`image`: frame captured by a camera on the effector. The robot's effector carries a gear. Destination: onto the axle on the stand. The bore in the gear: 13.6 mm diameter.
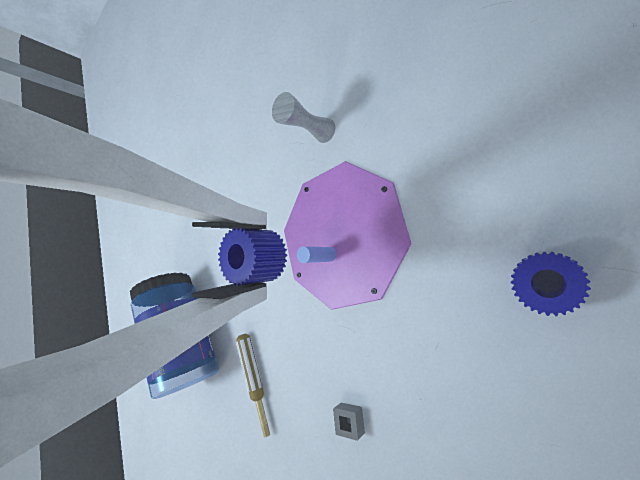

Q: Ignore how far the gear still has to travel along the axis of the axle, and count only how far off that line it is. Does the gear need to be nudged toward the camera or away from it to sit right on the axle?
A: Away from it
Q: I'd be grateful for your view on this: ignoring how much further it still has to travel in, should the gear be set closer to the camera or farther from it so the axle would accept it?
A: farther
